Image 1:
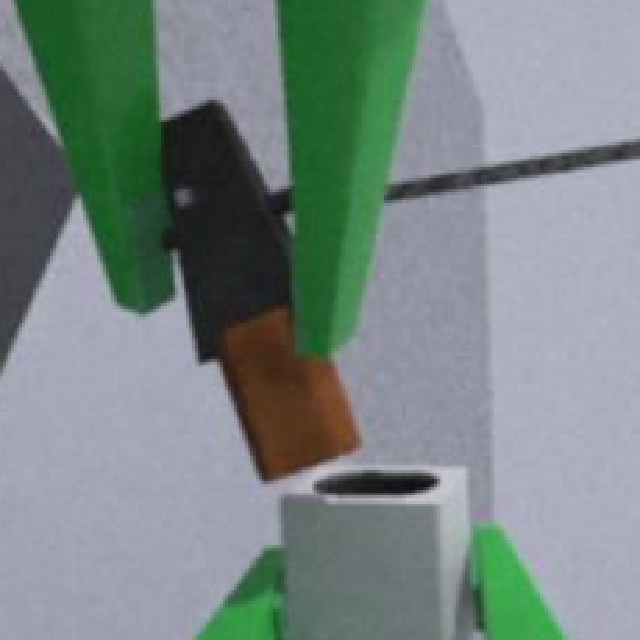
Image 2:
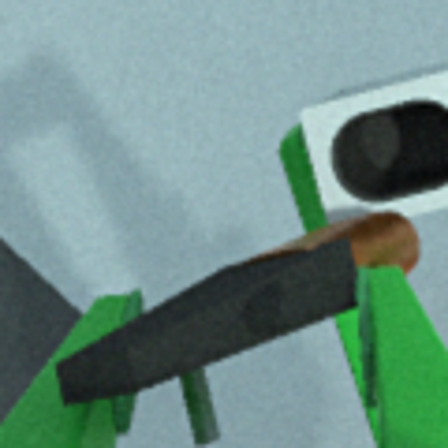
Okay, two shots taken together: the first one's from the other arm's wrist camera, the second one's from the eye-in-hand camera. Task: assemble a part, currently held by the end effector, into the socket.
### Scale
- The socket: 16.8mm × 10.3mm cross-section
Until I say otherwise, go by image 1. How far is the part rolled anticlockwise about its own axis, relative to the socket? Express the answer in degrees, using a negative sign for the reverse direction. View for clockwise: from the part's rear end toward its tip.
2
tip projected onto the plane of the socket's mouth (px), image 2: (379, 237)
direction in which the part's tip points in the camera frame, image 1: [0.35, 0.93, -0.09]
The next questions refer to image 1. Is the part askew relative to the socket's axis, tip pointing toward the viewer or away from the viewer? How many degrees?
toward, 10°
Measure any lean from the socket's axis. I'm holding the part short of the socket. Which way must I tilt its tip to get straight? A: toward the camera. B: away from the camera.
B
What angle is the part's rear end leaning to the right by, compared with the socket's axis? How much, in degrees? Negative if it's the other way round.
-17
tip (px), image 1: (312, 464)
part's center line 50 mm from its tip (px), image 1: (190, 119)
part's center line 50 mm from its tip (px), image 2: (100, 375)
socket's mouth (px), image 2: (398, 151)
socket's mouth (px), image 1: (376, 483)
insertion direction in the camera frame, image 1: [0.05, 1.00, 0.03]
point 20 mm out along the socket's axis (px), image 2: (368, 178)
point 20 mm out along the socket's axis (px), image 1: (368, 343)
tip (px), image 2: (371, 247)
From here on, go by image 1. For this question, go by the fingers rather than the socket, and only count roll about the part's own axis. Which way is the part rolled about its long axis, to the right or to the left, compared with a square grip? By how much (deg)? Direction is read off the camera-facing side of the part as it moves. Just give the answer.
right, 12°
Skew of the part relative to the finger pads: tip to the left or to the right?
right
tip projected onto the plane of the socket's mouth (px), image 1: (314, 505)
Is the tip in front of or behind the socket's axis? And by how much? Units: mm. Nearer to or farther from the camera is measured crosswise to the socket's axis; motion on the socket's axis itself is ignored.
in front, 8 mm
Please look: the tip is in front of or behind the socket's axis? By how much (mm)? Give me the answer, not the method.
in front, 8 mm
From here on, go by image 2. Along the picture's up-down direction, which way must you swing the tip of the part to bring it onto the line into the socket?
Downward
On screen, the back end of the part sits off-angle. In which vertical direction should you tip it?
Up
